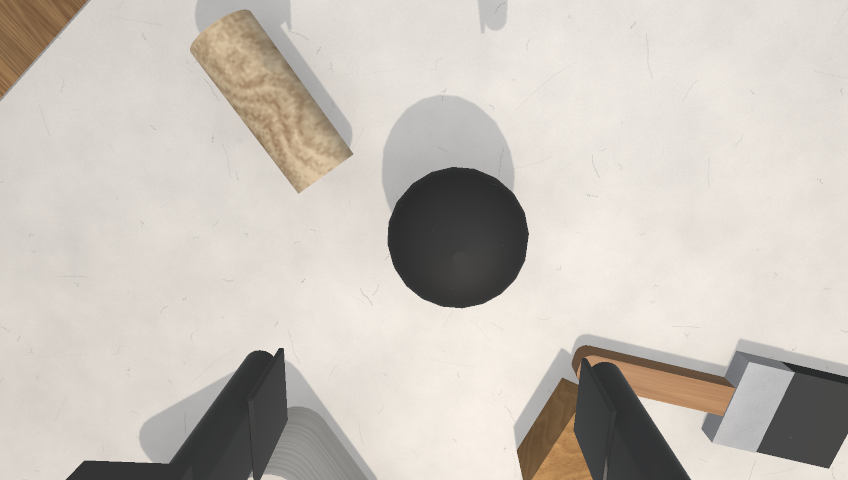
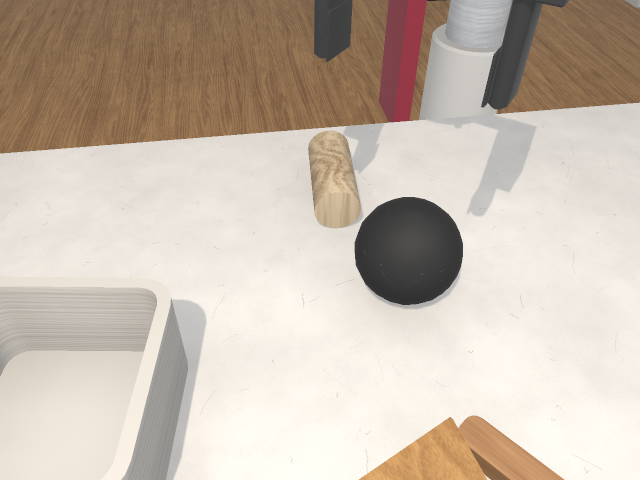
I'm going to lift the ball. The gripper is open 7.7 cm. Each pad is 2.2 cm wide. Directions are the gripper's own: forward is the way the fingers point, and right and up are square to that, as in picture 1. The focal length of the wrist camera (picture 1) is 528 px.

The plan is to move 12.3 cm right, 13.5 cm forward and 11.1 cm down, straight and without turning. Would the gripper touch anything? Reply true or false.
true
